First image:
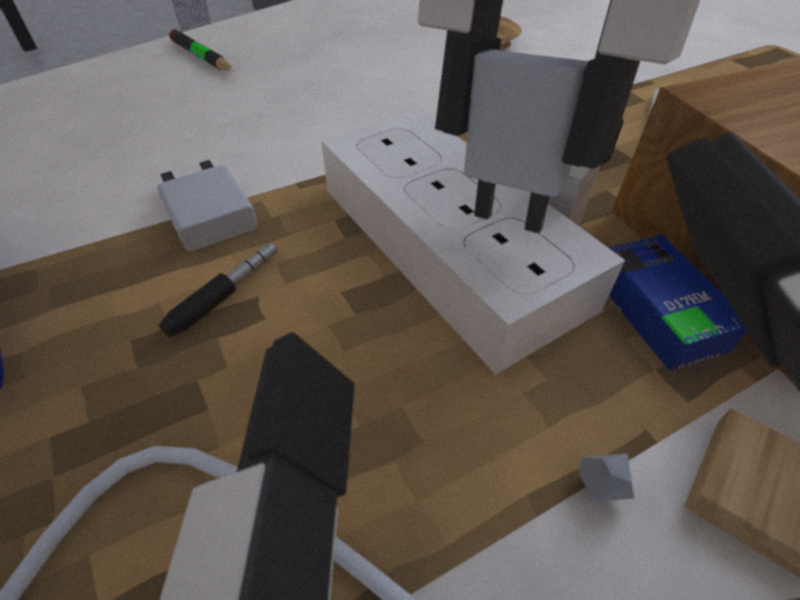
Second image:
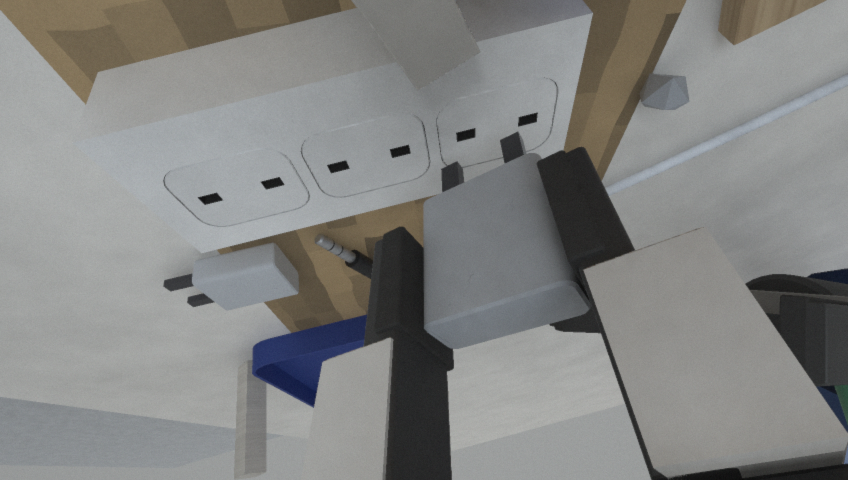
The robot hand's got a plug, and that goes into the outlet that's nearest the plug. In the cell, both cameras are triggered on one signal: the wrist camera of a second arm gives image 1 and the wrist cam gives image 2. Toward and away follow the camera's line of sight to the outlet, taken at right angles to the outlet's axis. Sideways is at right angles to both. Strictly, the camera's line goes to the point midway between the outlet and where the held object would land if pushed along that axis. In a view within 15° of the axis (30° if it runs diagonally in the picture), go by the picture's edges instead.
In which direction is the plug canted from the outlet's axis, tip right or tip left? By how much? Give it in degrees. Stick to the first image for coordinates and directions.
Right, 3°
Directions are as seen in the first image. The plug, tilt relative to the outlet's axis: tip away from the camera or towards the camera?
Towards
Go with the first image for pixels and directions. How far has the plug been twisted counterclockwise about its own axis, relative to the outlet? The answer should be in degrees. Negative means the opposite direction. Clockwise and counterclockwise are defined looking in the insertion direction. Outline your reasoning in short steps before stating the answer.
Across its tip, its midline runs from (475, 215) to (540, 232)
Matched to the outlet, that would run from (484, 210) to (532, 237)
So it's rolled about 25° counterclockwise
=> 25
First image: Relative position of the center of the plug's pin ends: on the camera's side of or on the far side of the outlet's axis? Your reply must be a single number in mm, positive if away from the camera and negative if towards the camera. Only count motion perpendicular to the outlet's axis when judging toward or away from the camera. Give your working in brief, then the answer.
The first image: tip at (507, 223), outlet at (517, 253)
The second image: tip at (480, 153), outlet at (496, 127)
Let g be the gap along the axis, d the offset away from the first image's camera, and s the offset to the right in the first image
s ≈ -6.7 mm
In the first image it looks 10.9 mm out along the axis: 0.75 g + 0.66 d + 0.01 s = 10.9
In the second image it looks 5.5 mm out along the axis: 0.73 g - 0.63 d - 0.26 s = 5.5
Solving: g = 9.8 mm, d = 5.4 mm
=> 5.4
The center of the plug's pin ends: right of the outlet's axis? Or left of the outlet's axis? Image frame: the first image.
Left
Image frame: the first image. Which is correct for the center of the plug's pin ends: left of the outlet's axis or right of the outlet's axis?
Left
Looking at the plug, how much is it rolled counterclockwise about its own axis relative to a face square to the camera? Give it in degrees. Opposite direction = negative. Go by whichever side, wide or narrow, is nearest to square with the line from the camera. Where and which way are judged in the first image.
-18
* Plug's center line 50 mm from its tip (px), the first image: (527, 94)
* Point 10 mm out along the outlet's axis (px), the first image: (522, 234)
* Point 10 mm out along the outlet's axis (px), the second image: (506, 147)
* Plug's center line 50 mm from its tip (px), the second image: (498, 279)
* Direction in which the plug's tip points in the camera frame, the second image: [0.00, -0.76, 0.65]
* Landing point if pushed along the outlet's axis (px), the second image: (472, 133)
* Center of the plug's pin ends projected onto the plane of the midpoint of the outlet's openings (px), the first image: (503, 241)
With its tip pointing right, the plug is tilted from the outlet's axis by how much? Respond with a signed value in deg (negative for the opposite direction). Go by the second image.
8
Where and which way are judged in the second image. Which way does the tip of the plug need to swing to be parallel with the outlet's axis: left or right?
Left
